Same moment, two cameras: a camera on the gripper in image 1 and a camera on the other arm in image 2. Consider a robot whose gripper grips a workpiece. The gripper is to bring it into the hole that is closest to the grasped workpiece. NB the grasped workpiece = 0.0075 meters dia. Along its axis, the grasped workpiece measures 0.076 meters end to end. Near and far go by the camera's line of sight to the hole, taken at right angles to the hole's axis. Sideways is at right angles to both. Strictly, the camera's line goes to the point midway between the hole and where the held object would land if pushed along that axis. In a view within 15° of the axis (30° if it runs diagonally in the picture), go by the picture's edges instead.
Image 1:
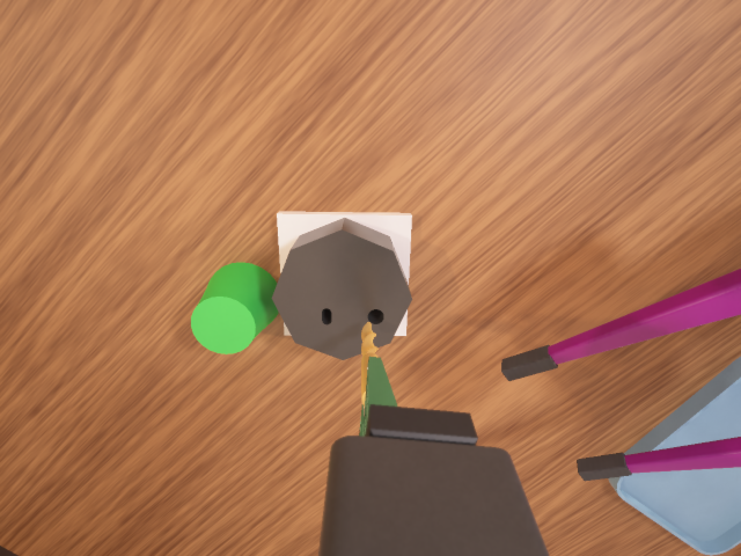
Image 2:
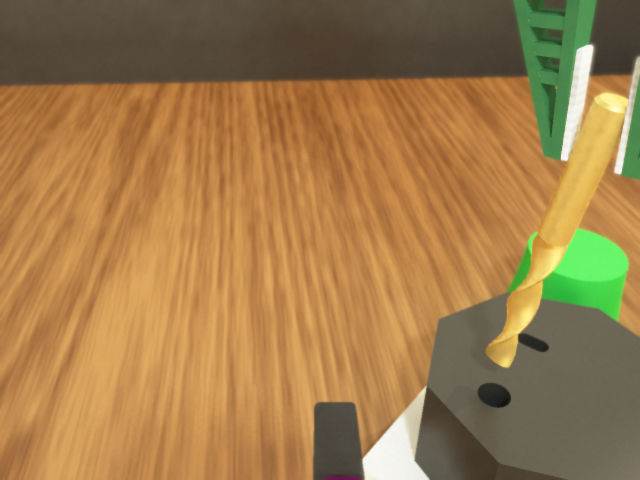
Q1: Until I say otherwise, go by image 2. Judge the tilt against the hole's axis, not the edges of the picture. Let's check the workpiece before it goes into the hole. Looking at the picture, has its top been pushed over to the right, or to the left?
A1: Right
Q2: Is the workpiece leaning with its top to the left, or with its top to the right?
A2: Top to the right
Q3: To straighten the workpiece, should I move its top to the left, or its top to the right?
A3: Top to the left
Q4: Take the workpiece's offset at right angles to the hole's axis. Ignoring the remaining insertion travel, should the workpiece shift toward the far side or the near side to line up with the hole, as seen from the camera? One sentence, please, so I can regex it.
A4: It should shift toward the near side.
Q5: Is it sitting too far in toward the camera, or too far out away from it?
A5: Too far out away from it
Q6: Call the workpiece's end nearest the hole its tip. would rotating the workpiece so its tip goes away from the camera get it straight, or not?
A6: no
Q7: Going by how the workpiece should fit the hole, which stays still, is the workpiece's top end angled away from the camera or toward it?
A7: The top end is angled 2 degrees toward the camera.
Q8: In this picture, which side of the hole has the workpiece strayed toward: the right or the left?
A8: It has strayed toward the left.
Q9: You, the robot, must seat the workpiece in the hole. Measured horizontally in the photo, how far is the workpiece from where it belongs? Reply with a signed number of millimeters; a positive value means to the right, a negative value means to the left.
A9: -1.5 mm
